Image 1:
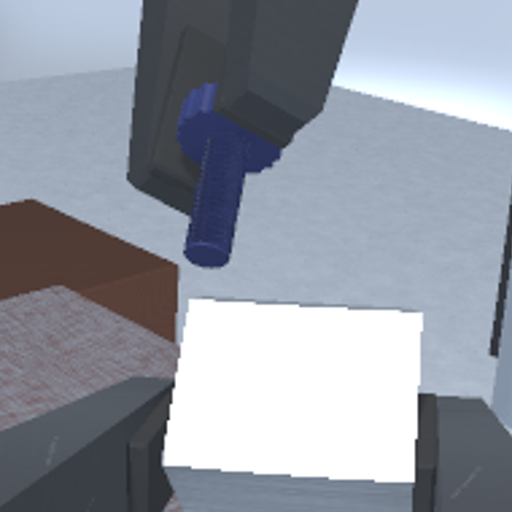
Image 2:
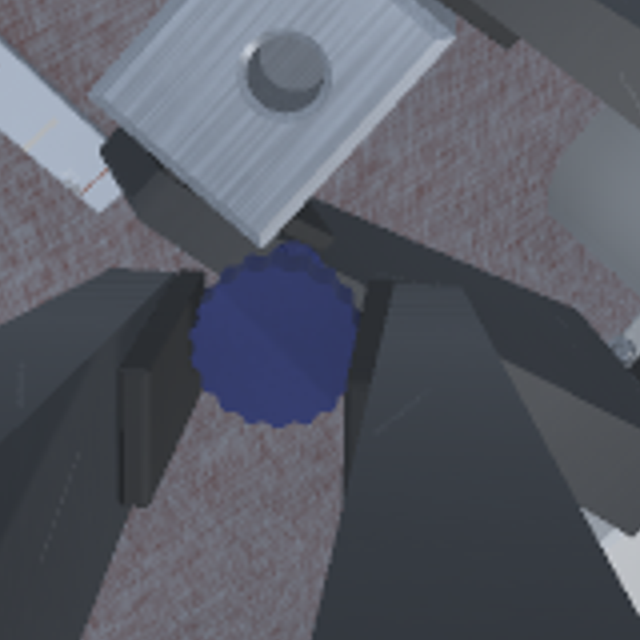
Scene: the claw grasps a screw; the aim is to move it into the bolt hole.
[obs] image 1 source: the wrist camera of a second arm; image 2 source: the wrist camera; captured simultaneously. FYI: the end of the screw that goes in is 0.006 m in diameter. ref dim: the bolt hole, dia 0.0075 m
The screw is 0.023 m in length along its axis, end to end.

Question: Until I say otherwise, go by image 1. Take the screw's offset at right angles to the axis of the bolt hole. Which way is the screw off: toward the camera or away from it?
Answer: Toward the camera, 11 mm.

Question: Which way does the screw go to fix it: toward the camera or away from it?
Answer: Away from the camera, 11 mm.

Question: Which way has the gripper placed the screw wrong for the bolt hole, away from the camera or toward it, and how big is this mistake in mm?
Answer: Toward the camera, 11 mm.

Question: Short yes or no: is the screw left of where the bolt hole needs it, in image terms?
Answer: Yes
